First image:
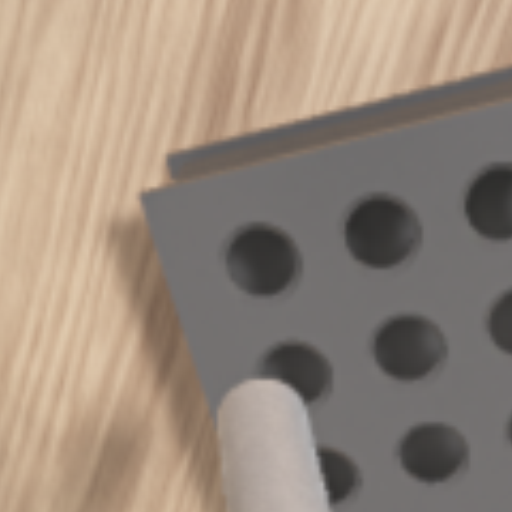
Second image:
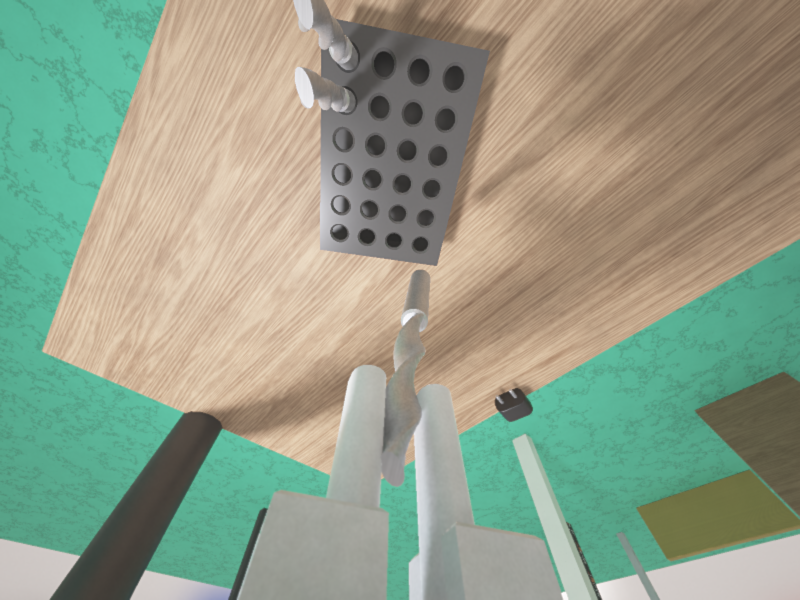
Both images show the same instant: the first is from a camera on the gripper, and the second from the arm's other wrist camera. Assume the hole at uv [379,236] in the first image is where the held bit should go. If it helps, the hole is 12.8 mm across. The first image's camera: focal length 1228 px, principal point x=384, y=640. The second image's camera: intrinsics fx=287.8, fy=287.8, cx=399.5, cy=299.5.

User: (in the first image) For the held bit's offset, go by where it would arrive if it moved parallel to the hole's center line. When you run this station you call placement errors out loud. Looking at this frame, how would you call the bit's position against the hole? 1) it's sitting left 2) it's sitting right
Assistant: 1
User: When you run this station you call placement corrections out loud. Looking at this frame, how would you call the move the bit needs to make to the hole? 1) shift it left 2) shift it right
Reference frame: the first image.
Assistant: 2
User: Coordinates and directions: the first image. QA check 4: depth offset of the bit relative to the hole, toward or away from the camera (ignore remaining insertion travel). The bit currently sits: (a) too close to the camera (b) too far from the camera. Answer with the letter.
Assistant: b
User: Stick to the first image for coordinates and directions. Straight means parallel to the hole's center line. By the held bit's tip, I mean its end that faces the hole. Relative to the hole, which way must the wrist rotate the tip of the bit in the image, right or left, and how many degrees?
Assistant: Right, 10 degrees
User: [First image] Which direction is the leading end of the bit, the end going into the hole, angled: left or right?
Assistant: left
